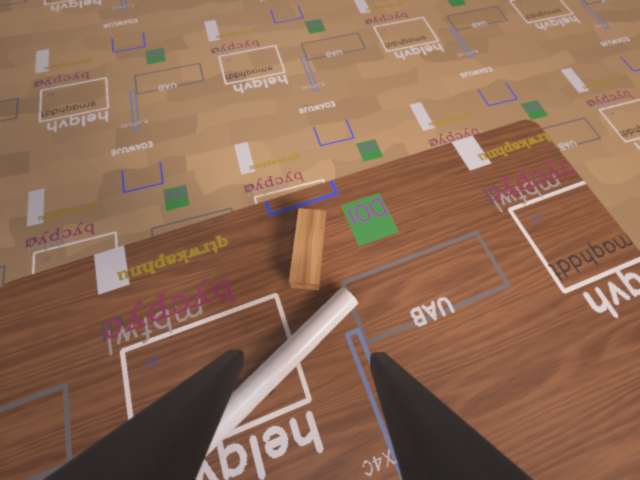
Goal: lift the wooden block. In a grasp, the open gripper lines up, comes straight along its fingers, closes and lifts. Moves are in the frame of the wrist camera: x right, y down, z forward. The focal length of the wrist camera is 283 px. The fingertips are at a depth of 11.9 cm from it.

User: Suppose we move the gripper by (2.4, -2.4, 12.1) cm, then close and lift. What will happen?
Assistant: A finger hits the wooden block on the way in.
